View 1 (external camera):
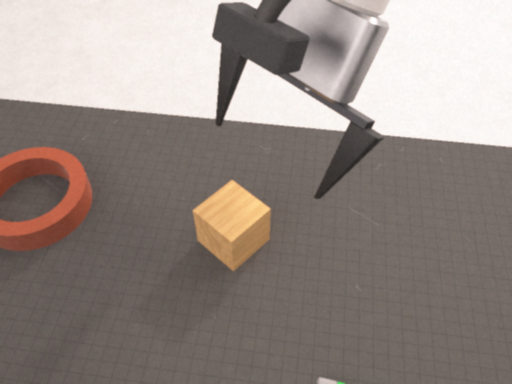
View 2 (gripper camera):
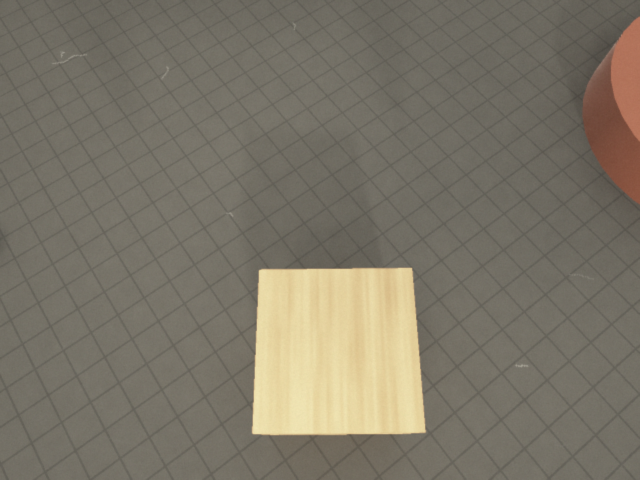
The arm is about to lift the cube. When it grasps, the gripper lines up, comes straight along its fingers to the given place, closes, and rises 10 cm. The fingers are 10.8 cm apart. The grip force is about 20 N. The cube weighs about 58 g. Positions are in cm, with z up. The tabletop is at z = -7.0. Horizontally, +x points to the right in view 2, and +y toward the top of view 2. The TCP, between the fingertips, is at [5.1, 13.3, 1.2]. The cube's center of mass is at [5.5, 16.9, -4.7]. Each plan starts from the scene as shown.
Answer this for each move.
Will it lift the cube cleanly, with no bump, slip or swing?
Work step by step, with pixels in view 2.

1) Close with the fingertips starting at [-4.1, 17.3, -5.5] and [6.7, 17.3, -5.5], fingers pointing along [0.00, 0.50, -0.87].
Open fingertips: [60, 349] and [372, 349]
Their height above the table: 1.5 cm
Way in: a finger hits the cube at [393, 403].
Answer: No

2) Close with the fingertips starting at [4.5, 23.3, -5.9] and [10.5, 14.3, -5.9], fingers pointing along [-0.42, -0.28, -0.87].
Open fingertips: [309, 198] and [489, 442]
Their height above the table: 1.1 cm
Way in: clear.
The fingers overlap it by 1.1 cm from their tips.
They meet a corner or a slope.
That's too steep for friction to hold.
Answer: No

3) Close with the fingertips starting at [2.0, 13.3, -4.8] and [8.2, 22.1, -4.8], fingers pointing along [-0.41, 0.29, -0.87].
Open fingertips: [221, 479] and [408, 211]
Their height above the table: 2.2 cm
Way in: clear.
The fingers overlap it by 2.9 cm from their tips.
Width at the pads: 6.2 cm
Once gripped, the pads press on it head-on.
Weight: about 58 g
Center of mass: [335, 358]
The pads can hold that.
Answer: Yes

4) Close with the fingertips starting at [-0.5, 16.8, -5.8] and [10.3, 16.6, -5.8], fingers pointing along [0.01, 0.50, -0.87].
Open fingertips: [163, 365] and [475, 369]
Their height above the table: 1.2 cm
Way in: clear.
The fingers overlap it by 4.1 cm from their tips.
Width at the pads: 4.6 cm
Once gripped, the pads press on it head-on.
Weight: about 58 g
Center of mass: [335, 358]
The pads can hold that.
Answer: Yes

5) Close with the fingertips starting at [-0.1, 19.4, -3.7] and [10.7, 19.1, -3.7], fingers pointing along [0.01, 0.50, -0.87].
Open fingertips: [166, 275] and [499, 282]
Their height above the table: 3.3 cm
Way in: clear.
The fingers overlap it by 1.6 cm from their tips.
Width at the pads: 4.5 cm
Once gripped, the pads press on it head-on.
Weight: about 58 g
Center of mass: [335, 358]
The pads can hold that.
Answer: Yes

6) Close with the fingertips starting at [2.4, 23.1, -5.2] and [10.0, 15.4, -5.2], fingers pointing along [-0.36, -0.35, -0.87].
Open fingertips: [254, 194] and [477, 405]
Their height above the table: 1.8 cm
Way in: clear.
The fingers overlap it by 2.4 cm from their tips.
They meet a corner or a slope.
That's too steep for friction to hold.
Answer: No
